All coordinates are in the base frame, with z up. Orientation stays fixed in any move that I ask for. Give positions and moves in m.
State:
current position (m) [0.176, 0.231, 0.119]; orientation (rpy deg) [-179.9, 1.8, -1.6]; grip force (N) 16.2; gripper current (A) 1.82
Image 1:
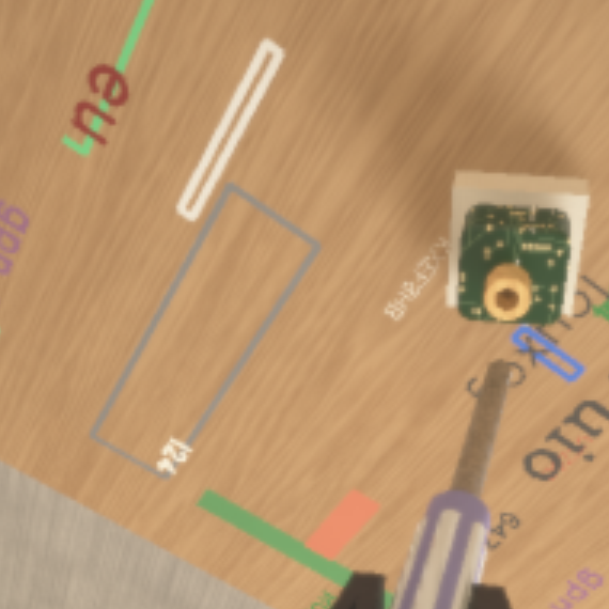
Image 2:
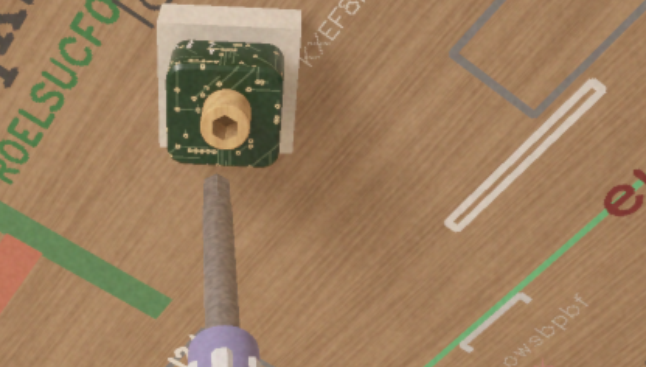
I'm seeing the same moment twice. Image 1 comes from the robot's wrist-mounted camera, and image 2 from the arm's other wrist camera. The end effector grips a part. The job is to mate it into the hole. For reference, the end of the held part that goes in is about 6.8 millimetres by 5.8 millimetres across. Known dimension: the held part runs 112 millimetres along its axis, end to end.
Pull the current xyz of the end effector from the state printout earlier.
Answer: [0.176, 0.231, 0.119]
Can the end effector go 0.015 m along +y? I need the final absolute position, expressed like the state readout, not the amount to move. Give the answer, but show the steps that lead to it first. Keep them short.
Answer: Now at [0.176, 0.231, 0.119]
Move by [0.000, 0.015, 0.000]
x: 0.176 + 0.000 = 0.176
y: 0.231 + 0.015 = 0.246
z: 0.119 + 0.000 = 0.119
Answer: [0.176, 0.246, 0.119]
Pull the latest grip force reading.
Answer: 16.2 N
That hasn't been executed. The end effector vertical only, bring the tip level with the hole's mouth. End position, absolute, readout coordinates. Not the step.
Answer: [0.176, 0.231, 0.086]
